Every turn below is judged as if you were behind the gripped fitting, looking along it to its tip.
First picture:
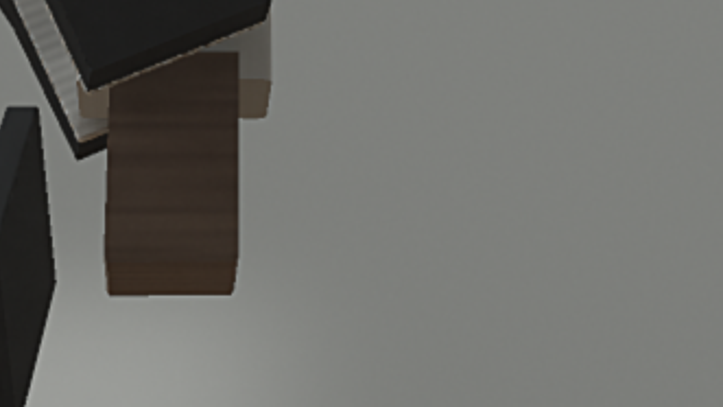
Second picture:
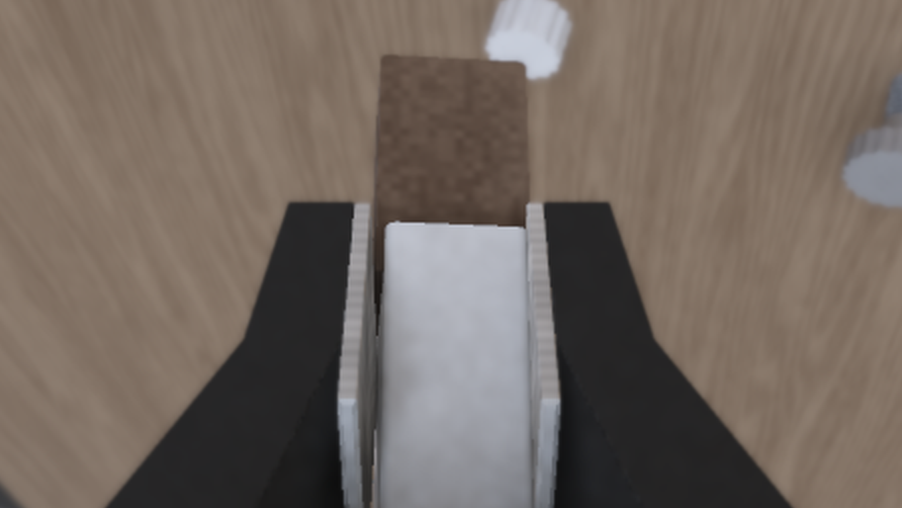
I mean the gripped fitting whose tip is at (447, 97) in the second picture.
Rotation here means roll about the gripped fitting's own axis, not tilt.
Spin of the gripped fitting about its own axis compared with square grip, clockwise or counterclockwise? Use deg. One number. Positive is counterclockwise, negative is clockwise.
-5
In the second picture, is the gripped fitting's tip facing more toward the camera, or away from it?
away
